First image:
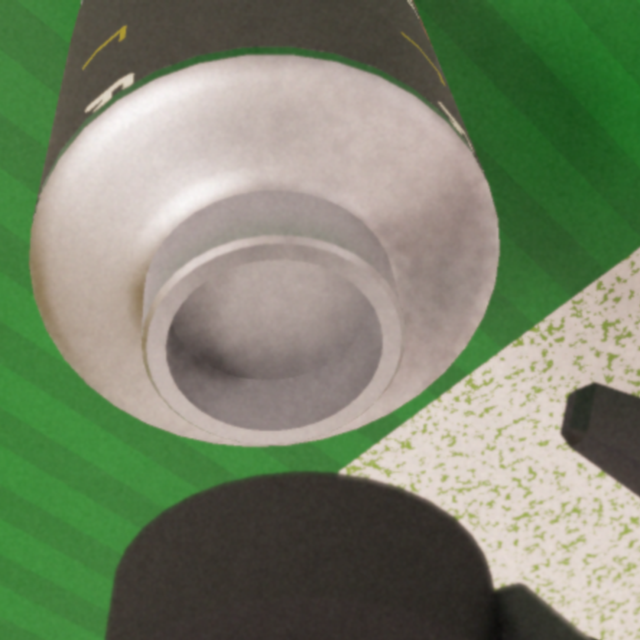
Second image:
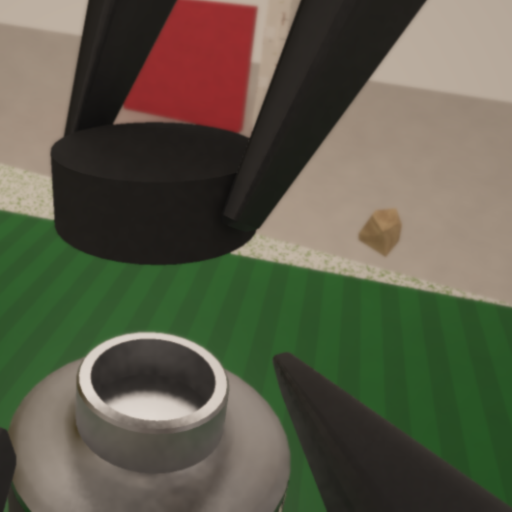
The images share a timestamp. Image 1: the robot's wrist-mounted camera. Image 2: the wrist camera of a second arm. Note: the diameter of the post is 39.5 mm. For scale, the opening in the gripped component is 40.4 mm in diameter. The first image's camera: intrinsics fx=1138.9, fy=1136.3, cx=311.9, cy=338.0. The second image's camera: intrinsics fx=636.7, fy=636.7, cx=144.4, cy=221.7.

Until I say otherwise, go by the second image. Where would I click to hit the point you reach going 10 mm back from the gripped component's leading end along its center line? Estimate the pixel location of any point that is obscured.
(156, 178)
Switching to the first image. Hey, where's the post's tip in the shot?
(275, 350)
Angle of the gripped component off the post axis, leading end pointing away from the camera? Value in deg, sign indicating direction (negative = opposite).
-1.2
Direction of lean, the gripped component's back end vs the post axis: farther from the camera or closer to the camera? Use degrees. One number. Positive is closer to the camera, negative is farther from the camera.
-1.2
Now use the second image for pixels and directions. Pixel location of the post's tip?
(153, 375)
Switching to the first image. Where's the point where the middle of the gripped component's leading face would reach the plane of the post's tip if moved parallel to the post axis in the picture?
(280, 364)
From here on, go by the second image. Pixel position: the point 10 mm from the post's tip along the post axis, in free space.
(155, 344)
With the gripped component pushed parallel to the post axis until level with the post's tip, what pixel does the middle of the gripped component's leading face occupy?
(144, 380)
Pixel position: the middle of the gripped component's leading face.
(155, 220)
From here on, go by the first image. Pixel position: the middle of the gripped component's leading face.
(303, 602)
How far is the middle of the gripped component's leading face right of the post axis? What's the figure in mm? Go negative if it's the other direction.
1
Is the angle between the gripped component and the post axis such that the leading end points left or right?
Right
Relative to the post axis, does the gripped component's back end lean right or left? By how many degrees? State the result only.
3.7° left
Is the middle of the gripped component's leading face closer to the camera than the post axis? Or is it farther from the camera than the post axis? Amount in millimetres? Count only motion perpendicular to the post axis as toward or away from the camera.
3 mm farther
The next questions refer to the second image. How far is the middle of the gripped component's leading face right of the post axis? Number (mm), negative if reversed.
-2
